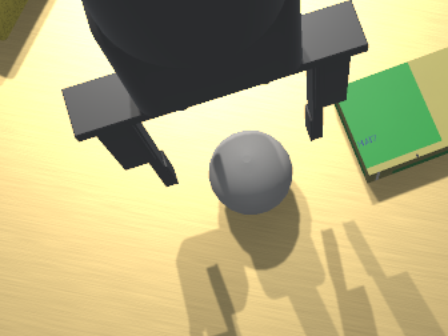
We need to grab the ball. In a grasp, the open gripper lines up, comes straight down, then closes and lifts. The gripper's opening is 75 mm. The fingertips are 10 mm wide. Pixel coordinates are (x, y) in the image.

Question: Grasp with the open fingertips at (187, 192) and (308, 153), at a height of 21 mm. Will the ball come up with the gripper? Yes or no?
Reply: Yes
